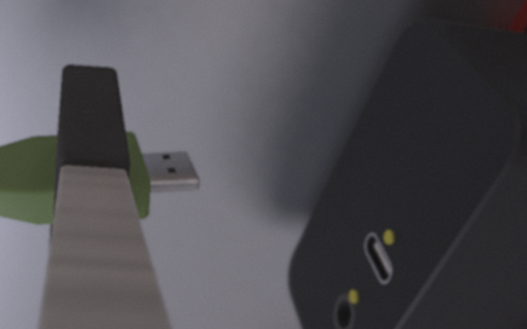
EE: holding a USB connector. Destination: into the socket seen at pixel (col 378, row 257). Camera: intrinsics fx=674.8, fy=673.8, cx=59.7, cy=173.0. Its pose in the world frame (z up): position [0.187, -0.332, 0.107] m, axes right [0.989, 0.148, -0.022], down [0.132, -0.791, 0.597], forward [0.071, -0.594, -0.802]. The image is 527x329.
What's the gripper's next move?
Swing the USB connector's tail end 10° toward the top of the picture and 2° to the near side, pivoting on its leading end. Roll it 6° clockwise, as seen from its tail end. Move the USB connector 9.1 mm toward the bottom of the picture and 10.4 mm to the far side. Then guide it straight in.
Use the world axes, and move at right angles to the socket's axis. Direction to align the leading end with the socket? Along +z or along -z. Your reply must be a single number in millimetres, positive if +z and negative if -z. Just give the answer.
-2.7
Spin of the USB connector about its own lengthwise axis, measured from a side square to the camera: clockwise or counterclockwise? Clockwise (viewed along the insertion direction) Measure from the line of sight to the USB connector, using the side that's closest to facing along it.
clockwise
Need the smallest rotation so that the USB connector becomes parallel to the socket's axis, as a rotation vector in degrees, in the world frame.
[0, -5, -10]
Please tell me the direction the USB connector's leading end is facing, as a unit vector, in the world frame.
[0.98, 0.17, -0.08]
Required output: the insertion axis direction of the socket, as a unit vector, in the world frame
[1.00, 0.00, 0.00]
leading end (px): [192, 170]
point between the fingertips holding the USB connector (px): [81, 157]
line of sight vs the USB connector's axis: 77°
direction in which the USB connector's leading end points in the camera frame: [1.00, -0.05, 0.03]
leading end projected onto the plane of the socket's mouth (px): [426, 202]
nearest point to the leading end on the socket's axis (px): [166, 230]
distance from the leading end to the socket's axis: 13.8 mm
